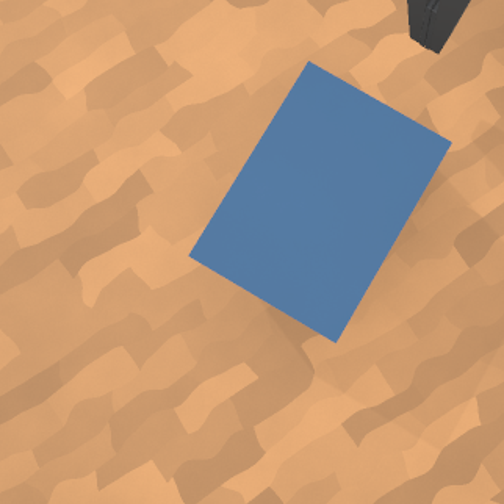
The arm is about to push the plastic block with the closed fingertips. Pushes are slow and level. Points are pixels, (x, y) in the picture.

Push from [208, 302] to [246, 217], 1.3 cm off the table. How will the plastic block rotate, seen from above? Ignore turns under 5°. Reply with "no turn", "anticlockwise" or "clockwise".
clockwise
